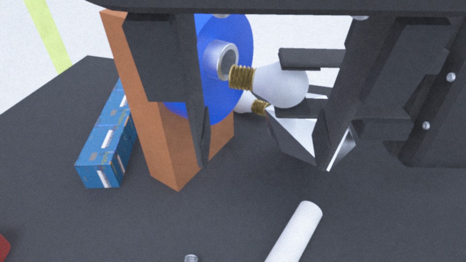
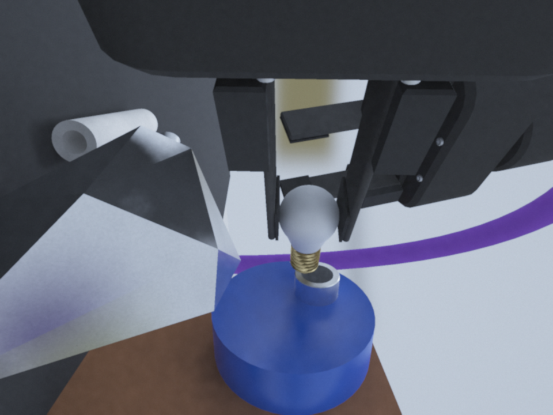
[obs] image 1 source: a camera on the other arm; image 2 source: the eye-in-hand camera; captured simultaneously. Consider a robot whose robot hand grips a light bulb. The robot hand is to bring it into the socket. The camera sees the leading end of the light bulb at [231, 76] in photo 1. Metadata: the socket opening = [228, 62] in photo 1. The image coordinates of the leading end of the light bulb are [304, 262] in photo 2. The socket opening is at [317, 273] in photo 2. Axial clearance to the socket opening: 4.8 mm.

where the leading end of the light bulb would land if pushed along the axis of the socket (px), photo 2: [304, 269]
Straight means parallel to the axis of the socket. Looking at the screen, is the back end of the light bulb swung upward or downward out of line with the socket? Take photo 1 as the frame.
upward
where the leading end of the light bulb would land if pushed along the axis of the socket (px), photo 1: [225, 74]
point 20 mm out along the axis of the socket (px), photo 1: [253, 70]
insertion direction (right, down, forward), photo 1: [-0.83, -0.35, 0.44]
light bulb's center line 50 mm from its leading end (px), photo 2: [310, 193]
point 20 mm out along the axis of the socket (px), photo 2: [319, 242]
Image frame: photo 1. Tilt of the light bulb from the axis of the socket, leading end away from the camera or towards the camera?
towards
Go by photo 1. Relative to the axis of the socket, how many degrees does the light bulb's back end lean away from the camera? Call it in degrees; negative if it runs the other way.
15
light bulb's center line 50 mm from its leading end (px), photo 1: [305, 87]
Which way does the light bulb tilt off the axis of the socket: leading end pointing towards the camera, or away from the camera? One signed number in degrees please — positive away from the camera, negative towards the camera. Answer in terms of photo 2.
17
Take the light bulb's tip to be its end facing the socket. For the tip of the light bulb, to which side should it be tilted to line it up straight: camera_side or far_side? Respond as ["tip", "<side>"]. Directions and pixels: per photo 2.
["tip", "camera_side"]
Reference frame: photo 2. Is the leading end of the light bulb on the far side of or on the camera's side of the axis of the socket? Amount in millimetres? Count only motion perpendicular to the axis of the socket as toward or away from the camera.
far side, 2.6 mm
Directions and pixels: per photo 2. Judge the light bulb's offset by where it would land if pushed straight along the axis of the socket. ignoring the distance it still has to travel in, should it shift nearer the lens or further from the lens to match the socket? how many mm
nearer the lens, 2.6 mm
